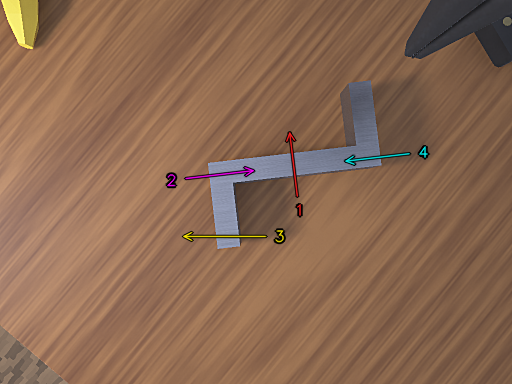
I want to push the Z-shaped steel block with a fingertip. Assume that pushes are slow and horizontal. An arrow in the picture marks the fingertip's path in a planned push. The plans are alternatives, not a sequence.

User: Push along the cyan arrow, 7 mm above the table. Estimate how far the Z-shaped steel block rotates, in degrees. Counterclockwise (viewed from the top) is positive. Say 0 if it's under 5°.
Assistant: 0

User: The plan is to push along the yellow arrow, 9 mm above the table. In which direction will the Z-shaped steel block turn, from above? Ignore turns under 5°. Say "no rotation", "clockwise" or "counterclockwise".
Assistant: clockwise
